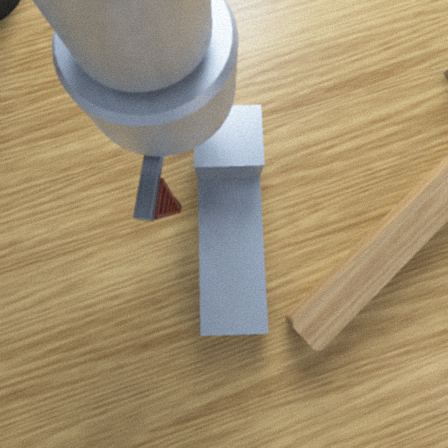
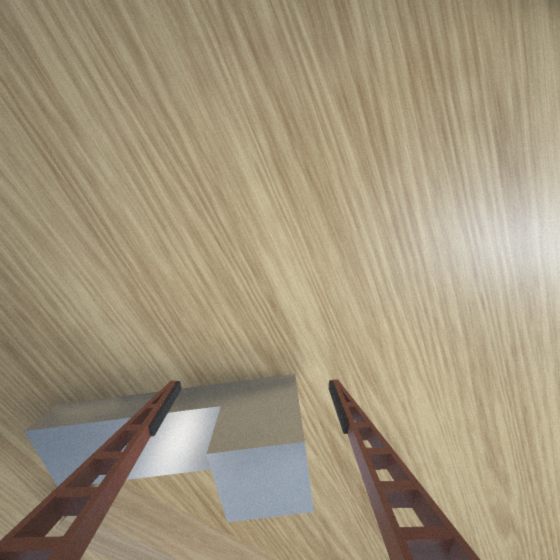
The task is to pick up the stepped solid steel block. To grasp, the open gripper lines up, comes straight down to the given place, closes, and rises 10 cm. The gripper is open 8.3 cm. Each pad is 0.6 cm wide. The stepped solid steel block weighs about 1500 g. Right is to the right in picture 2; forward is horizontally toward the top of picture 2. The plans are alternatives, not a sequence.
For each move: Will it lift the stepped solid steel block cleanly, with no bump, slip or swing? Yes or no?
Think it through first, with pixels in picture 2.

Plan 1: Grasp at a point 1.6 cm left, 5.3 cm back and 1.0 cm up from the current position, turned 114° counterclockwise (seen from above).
Open fingertips: (194, 422) and (258, 515)
Their height above the table: 2.5 cm
Way in: clear.
The fingers overlap it by 1.7 cm from their tips.
They meet a corner or a slope.
That's too steep for friction to hold.
Answer: No

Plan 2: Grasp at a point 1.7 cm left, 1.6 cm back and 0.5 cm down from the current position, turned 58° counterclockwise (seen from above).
Open fingertips: (197, 444) and (265, 349)
Their height above the table: 1.1 cm
Way in: a finger hits the stepped solid steel block at (196, 459).
Answer: No
